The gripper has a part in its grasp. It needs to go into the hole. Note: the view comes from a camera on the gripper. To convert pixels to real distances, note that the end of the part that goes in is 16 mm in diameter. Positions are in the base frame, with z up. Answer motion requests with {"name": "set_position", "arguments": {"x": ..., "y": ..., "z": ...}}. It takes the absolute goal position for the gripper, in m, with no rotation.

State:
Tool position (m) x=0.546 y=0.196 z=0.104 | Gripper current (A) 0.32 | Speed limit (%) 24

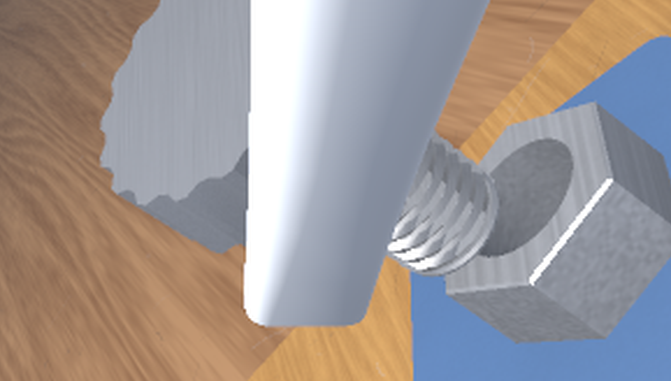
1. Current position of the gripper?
x=0.546 y=0.196 z=0.104
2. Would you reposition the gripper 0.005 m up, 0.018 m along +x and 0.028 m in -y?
{"name": "set_position", "arguments": {"x": 0.564, "y": 0.168, "z": 0.109}}
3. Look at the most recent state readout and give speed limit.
24%
